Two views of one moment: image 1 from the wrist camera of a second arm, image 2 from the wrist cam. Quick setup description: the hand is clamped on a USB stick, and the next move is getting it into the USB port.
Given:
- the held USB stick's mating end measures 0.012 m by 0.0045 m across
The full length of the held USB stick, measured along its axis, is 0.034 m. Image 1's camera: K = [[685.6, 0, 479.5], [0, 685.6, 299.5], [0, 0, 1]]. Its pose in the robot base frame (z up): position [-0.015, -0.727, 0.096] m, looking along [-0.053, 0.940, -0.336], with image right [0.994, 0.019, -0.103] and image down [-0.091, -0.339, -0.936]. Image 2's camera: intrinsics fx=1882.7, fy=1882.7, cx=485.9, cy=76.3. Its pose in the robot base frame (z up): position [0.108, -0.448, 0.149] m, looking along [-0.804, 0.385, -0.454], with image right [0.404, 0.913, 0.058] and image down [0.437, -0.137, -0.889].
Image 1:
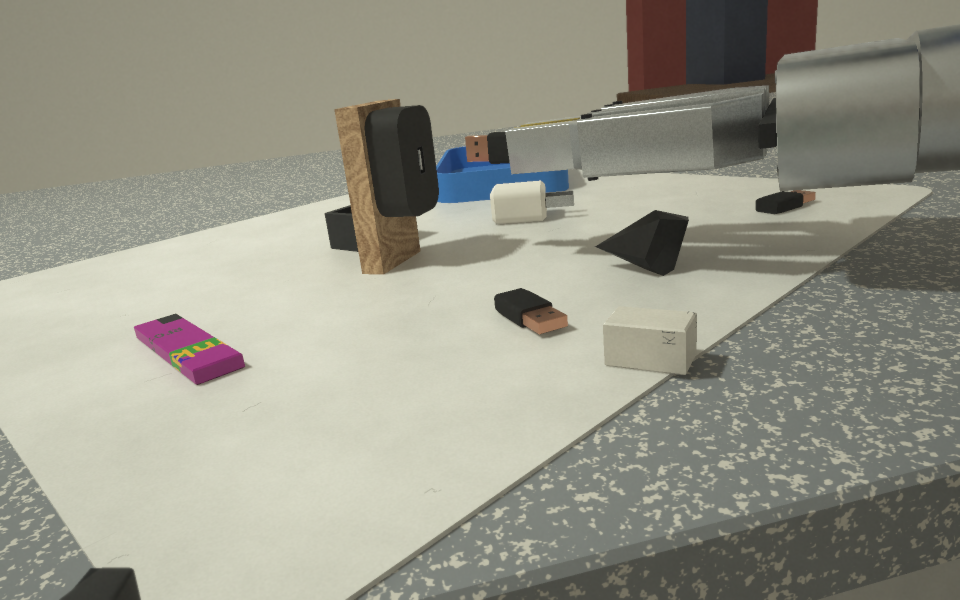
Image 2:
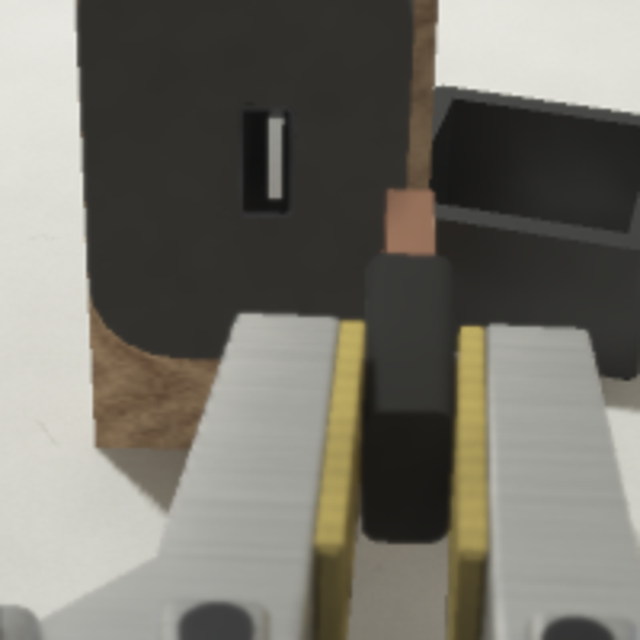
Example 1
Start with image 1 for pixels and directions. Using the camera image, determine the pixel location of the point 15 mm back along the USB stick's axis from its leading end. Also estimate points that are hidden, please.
(496, 148)
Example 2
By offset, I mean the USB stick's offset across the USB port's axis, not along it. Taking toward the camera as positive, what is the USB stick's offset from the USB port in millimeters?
-14.0 mm
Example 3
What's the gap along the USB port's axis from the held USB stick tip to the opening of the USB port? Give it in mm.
18.4 mm
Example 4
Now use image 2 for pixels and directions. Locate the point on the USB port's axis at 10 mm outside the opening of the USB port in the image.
(259, 212)
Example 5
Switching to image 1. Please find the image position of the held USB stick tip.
(467, 148)
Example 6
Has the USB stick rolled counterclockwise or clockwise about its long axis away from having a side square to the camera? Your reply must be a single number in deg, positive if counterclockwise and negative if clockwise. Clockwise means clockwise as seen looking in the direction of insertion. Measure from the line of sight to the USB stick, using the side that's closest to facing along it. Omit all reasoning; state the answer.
8
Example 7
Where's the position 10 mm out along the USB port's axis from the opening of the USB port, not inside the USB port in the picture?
(439, 159)
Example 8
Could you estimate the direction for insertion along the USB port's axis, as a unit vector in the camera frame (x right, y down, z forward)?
[-0.92, -0.04, 0.39]
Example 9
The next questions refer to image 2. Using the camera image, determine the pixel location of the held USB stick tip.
(407, 242)
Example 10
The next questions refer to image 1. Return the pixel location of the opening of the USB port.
(421, 160)
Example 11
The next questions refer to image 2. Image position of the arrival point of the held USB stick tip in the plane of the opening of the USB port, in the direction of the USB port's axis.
(406, 147)
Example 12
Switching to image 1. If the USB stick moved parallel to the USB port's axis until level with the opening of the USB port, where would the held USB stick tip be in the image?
(434, 150)
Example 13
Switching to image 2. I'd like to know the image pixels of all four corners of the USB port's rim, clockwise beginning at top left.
(243, 109), (290, 110), (288, 213), (243, 212)
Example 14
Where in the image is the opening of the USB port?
(266, 162)
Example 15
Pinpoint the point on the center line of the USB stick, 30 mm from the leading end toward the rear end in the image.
(408, 447)
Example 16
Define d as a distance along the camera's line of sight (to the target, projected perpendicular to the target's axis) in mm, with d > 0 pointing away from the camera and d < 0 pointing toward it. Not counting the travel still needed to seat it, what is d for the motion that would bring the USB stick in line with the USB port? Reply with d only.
2.7
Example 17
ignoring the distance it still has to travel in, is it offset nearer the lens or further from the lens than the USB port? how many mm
nearer the lens, 2.7 mm
